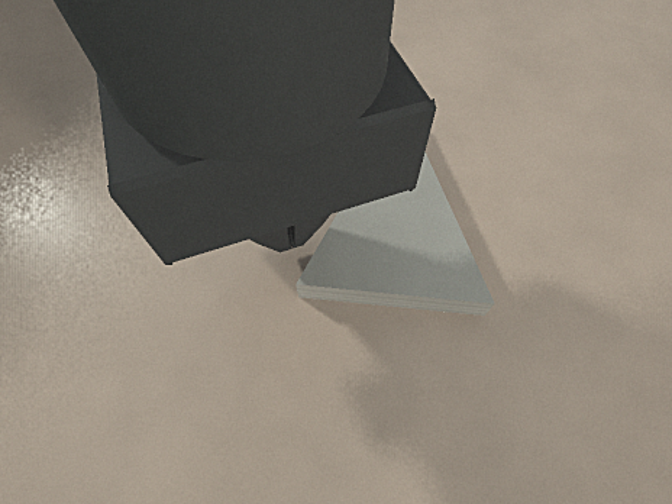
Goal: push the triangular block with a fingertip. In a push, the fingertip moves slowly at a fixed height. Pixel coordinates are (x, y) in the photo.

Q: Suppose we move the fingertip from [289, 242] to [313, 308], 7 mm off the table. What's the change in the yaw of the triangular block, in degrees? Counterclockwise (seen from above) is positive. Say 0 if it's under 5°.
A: 16

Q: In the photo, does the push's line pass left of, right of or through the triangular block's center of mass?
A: Left of it

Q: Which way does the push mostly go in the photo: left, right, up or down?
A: down
